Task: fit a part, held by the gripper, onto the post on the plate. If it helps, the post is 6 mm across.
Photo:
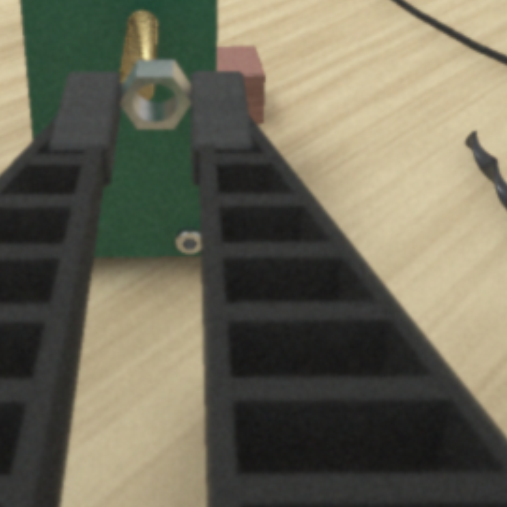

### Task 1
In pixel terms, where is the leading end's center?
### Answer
[156, 84]

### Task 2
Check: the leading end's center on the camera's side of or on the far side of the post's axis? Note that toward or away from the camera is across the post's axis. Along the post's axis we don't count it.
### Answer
Camera's side

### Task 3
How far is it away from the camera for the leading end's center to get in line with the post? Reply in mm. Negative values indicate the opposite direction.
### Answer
2.9

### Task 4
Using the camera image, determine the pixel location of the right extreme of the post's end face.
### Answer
[153, 91]

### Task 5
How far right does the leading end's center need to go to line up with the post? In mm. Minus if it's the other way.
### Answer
-3.2

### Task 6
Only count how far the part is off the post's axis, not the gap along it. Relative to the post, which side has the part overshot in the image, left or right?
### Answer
Right

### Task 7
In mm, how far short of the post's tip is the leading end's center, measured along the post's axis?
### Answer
2.4 mm

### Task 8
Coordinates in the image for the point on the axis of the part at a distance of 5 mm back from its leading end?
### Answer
[155, 102]

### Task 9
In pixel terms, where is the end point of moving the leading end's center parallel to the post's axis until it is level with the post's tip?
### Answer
[156, 76]

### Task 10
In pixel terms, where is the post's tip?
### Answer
[136, 90]

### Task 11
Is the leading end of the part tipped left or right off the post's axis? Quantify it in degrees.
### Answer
0°

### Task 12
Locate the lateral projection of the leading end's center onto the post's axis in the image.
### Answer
[135, 98]
